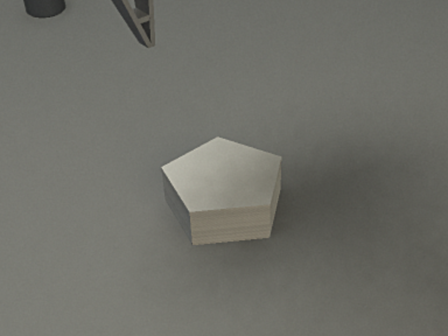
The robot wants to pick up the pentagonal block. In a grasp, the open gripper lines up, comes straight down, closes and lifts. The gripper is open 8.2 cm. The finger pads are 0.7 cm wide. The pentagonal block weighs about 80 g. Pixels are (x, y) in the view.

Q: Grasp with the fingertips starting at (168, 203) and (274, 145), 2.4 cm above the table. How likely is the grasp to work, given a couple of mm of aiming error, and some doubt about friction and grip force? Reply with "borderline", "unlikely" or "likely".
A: borderline
